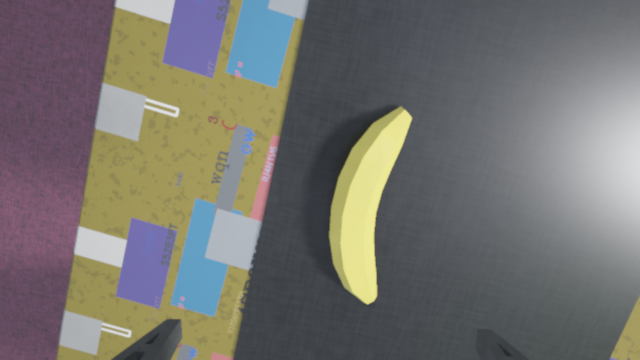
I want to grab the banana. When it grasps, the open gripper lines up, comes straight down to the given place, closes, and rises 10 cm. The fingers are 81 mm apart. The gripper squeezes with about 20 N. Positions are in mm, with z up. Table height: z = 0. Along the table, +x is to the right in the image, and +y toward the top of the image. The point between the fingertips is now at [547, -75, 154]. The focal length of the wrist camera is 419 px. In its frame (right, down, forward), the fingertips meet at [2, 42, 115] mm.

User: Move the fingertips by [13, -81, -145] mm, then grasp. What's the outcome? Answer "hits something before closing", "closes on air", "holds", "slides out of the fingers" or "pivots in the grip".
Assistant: closes on air

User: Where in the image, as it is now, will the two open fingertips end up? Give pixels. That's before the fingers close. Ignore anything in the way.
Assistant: [289, 307] and [412, 311]
